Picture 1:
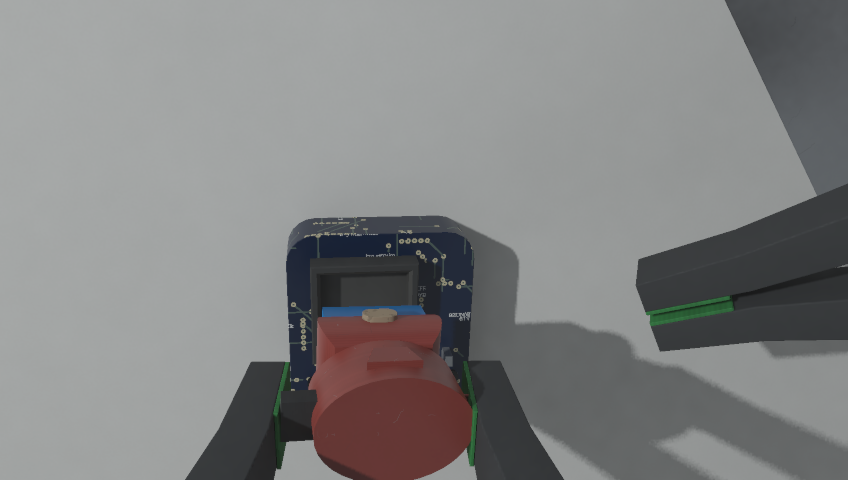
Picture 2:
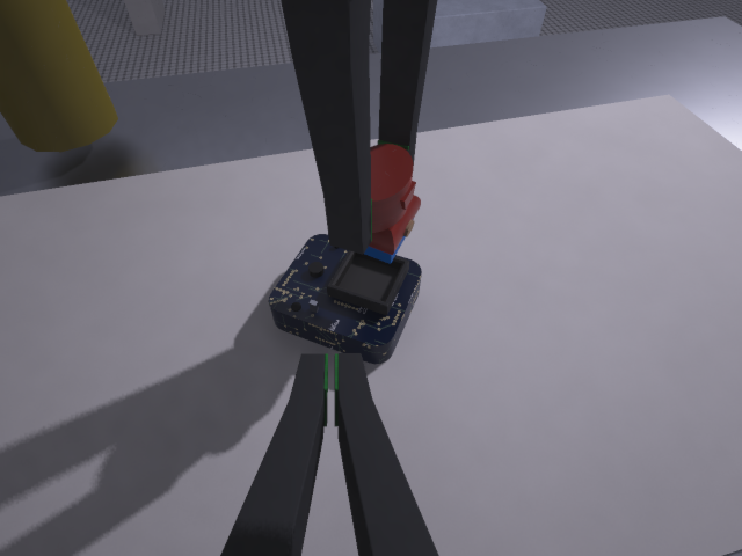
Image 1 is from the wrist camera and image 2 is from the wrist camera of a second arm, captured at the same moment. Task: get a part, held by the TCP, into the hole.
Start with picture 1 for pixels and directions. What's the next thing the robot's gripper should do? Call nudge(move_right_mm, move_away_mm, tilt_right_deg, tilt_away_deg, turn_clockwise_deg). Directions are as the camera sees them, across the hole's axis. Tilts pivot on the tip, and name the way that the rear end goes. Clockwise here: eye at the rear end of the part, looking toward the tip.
nudge(0.5, 3.4, -4, 2, -3)
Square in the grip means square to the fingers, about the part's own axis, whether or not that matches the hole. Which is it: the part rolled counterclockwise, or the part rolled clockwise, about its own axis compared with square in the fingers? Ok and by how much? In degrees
Clockwise, 3°
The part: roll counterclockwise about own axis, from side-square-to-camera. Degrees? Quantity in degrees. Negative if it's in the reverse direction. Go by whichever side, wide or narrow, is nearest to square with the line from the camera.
-19
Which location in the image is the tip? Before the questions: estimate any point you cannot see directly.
x=369, y=349
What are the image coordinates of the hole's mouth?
x=365, y=315
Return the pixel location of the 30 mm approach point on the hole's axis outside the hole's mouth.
x=374, y=366
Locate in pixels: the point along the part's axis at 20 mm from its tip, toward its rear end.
x=381, y=387
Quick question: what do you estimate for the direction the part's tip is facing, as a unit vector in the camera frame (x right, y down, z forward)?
[-0.22, -0.29, 0.93]
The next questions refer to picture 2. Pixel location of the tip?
x=376, y=235
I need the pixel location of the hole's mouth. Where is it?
x=369, y=272
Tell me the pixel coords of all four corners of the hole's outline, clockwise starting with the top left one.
x=355, y=248, x=402, y=262, x=383, y=300, x=334, y=283
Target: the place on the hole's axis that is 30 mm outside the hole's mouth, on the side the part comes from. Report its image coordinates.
x=369, y=230
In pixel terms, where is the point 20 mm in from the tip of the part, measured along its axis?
x=377, y=204
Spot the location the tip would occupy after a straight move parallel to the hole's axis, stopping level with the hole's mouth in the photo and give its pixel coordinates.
x=376, y=273
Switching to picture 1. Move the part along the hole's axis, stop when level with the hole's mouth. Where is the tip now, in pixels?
x=361, y=305
